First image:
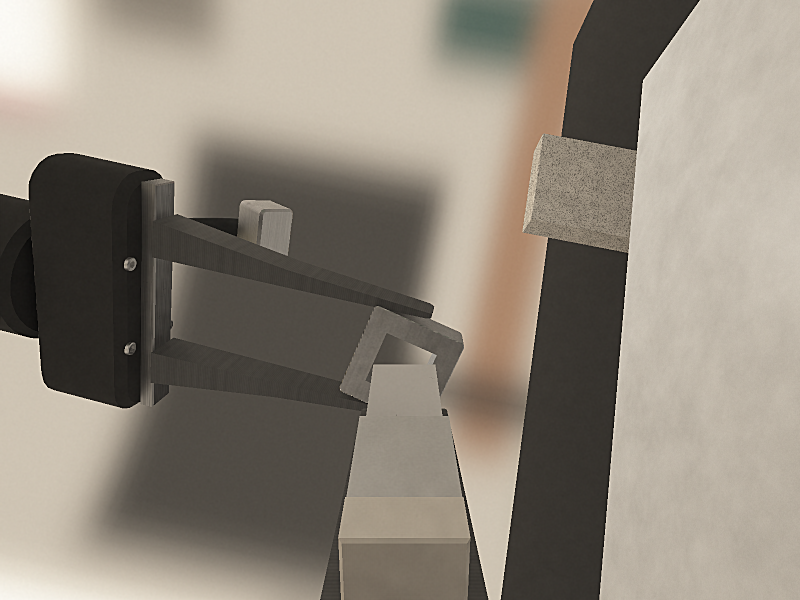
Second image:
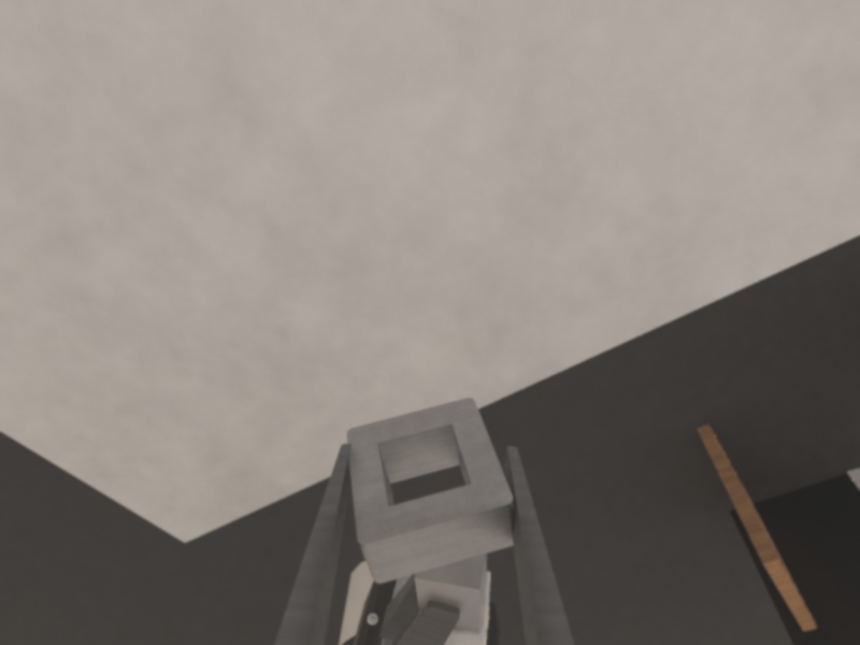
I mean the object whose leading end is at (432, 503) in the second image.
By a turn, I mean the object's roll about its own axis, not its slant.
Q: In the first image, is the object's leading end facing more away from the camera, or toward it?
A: Toward
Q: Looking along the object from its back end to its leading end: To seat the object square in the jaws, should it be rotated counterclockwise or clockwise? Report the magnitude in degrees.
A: 12.5° clockwise
